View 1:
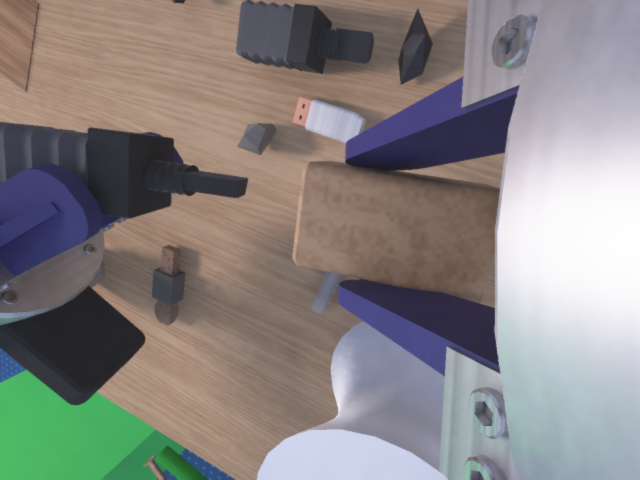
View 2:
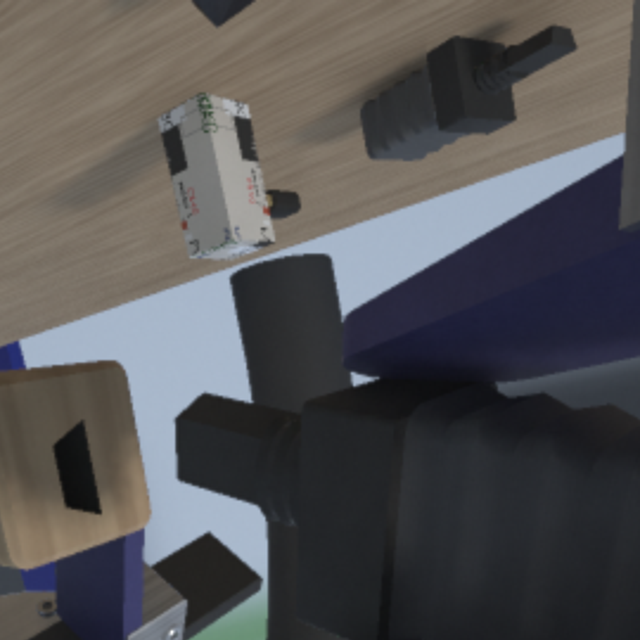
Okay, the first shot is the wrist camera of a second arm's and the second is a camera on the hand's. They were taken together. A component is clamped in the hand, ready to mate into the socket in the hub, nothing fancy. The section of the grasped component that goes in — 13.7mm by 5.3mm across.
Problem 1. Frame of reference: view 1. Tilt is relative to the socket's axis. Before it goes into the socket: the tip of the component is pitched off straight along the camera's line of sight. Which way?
Away from the lens
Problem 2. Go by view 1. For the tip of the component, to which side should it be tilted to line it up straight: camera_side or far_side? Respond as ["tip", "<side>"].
["tip", "camera_side"]
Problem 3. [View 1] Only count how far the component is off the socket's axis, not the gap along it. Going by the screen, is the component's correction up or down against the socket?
The correction is down on the screen.
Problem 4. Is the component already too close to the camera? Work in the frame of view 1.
No
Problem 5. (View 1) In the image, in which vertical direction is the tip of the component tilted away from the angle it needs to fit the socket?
Up
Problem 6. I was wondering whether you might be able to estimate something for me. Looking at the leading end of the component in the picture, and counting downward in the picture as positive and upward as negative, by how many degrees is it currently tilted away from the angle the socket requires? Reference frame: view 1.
-2°
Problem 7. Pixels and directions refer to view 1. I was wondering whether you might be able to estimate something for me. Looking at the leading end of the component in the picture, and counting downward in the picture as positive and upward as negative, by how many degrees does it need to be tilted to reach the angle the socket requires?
+2°
